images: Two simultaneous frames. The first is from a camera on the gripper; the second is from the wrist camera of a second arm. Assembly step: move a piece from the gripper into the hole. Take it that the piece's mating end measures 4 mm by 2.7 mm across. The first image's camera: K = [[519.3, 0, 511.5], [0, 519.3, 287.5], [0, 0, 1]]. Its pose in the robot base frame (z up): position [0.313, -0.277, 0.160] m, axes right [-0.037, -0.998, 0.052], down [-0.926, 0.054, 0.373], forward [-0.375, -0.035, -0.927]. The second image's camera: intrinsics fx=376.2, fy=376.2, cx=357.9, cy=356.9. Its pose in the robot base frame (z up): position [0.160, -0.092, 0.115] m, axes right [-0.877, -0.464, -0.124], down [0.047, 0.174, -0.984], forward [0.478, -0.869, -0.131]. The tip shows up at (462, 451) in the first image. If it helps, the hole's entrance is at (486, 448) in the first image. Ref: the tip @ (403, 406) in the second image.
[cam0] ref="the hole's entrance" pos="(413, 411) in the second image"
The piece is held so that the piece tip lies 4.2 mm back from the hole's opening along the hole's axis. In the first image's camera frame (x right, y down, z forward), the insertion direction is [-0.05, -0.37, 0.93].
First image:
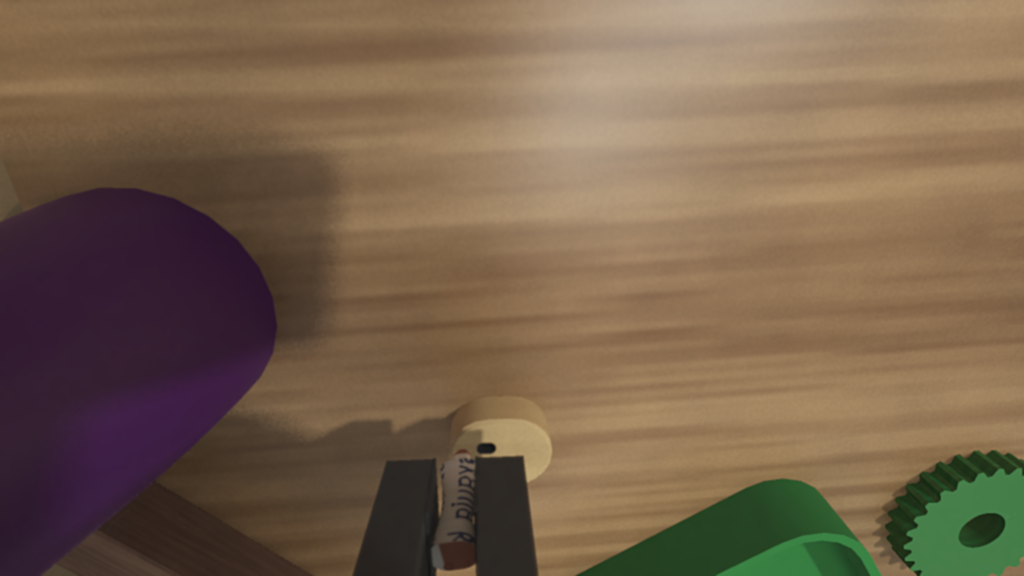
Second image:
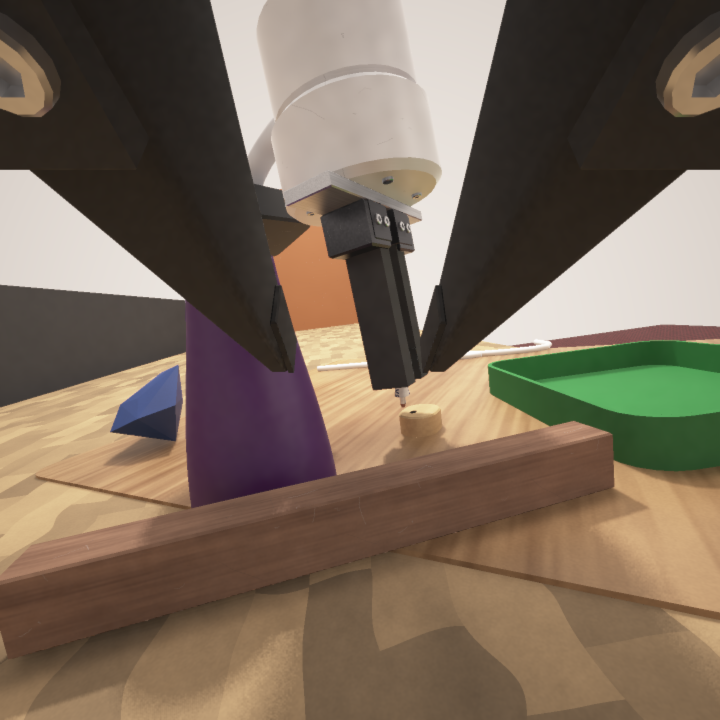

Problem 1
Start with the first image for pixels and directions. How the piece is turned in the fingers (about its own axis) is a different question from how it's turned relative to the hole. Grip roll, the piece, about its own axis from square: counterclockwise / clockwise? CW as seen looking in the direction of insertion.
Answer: Counterclockwise

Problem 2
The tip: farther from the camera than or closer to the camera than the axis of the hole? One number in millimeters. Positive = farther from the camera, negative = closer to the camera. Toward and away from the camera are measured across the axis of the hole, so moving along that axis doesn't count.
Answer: -3

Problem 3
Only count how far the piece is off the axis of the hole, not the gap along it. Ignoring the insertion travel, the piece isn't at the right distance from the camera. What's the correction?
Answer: Move it farther from the camera.

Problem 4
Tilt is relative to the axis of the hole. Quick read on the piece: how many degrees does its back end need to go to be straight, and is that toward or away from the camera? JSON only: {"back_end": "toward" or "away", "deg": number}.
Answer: {"back_end": "toward", "deg": 2}
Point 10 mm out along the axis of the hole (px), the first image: (486, 477)
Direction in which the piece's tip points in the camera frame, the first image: [-0.03, -0.40, 0.92]
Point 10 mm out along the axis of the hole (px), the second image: (411, 393)
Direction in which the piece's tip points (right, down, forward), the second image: [0.11, 0.98, 0.16]
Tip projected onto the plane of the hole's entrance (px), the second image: (404, 414)
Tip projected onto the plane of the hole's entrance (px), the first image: (463, 439)

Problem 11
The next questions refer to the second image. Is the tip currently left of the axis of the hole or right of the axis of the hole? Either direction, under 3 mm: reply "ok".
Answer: Left

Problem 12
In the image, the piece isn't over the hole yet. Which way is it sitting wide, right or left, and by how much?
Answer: Left, 5 mm
